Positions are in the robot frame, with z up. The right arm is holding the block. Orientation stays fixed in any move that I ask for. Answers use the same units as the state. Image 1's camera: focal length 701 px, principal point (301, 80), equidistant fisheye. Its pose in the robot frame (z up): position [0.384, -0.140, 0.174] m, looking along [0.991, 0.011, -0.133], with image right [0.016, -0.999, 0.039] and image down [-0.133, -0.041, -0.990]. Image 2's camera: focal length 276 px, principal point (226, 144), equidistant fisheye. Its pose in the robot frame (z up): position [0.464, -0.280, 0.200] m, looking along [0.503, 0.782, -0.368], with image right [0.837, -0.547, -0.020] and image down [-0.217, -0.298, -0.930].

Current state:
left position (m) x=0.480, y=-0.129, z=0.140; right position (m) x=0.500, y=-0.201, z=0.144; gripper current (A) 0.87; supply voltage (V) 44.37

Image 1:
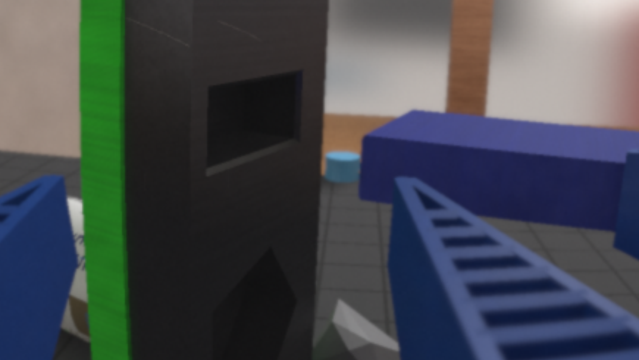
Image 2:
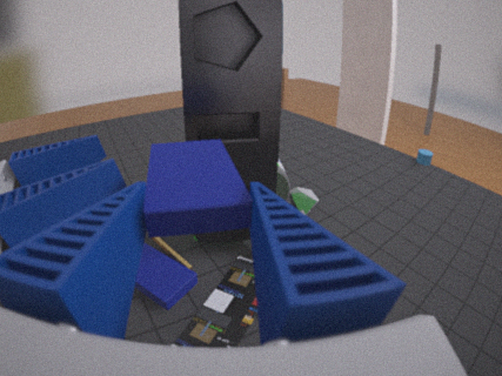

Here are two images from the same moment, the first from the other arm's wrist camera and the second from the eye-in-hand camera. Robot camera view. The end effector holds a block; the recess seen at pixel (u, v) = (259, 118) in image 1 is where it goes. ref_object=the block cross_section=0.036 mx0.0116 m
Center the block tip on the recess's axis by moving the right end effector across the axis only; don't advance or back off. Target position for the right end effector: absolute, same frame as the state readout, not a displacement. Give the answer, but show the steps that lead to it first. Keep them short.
Now at x=0.500, y=-0.201, z=0.144
Move by x=0.023, y=-0.012, z=-0.003
x: 0.500 + 0.023 = 0.523
y: -0.201 - 0.012 = -0.213
z: 0.144 - 0.003 = 0.141
=> x=0.523, y=-0.213, z=0.141
